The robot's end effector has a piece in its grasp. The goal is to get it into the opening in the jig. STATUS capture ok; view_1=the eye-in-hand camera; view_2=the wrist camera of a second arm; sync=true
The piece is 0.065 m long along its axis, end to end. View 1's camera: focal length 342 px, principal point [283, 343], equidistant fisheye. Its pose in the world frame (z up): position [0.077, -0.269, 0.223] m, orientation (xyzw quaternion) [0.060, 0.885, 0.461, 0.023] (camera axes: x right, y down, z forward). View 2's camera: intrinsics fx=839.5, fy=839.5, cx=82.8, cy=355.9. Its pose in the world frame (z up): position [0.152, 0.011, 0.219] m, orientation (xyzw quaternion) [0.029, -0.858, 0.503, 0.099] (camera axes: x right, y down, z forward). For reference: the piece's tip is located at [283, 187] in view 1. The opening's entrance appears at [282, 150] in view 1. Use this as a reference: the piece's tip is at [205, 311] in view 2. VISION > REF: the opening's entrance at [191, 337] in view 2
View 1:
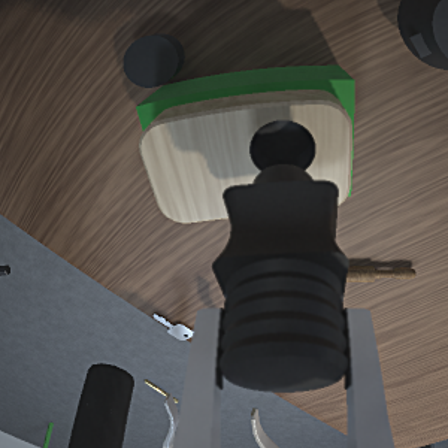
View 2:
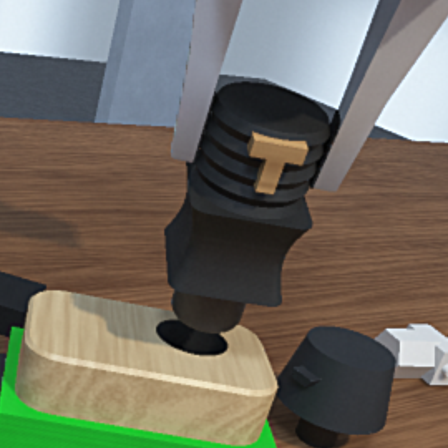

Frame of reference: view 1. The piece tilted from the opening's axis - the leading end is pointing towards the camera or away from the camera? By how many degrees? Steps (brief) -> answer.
If it were straight, the piece would be seen about 29° from end-on
It's seen about 41° from end-on
Its rear end leans 41 - 29 = 12° away from the camera, so its leading end points towards the camera
Answer: Towards, 12°
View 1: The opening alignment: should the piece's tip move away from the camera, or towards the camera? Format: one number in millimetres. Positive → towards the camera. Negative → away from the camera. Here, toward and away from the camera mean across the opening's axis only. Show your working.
View 1: leading end at [283, 187], opening at [282, 150]
View 2: leading end at [205, 311], opening at [191, 337]
Let g be the gap along the axis, d the offset away from view 1's camera, and s the offset to the right in view 1
s ≈ -0.1 mm
In view 1 it looks 12.9 mm out along the axis: 0.38 g + 0.92 d = 12.9
In view 2 it looks 8.4 mm out along the axis: 0.91 g - 0.42 d + 0.08 s = 8.4
Solving: g = 13.2 mm, d = 8.6 mm
Answer: 8.6
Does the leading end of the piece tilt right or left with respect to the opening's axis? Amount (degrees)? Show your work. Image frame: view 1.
Leading end at [283, 187]
50 mm back along its center line: [283, 319]
If it were straight, that would be at [286, 294]
The difference has a component of 4.0 px left
At about 4.15 px/mm, that's 4.0 / 4.15 = 1.0 mm
Its rear end leans asin(1.0 / 50) = 1° that way, so its leading end points right
Answer: Right, 1°
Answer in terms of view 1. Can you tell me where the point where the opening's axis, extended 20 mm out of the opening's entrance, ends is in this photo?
[283, 174]
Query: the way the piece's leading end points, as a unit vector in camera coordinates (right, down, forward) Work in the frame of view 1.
[0.00, -0.92, 0.39]
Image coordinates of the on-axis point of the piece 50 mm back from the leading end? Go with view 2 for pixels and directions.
[255, 162]
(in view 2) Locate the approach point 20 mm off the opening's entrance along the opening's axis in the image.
[209, 280]
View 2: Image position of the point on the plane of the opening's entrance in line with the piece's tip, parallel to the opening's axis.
[193, 349]
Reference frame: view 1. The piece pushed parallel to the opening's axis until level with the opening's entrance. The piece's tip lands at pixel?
[283, 170]
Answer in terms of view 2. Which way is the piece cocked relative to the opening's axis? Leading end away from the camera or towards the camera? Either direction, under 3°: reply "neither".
Away
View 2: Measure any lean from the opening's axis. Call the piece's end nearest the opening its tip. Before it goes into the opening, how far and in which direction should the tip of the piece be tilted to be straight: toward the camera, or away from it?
12° toward the camera
